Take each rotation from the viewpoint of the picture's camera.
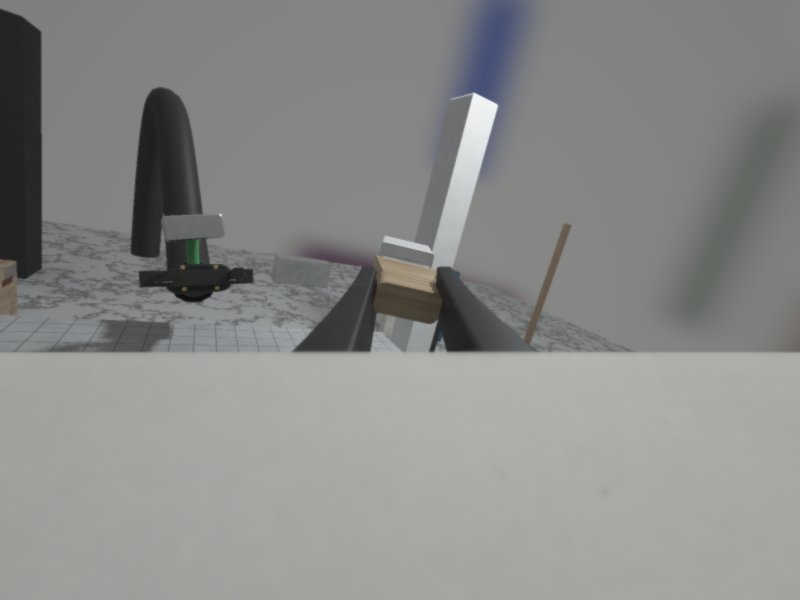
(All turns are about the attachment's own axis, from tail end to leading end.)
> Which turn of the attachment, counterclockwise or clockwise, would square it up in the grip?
counterclockwise
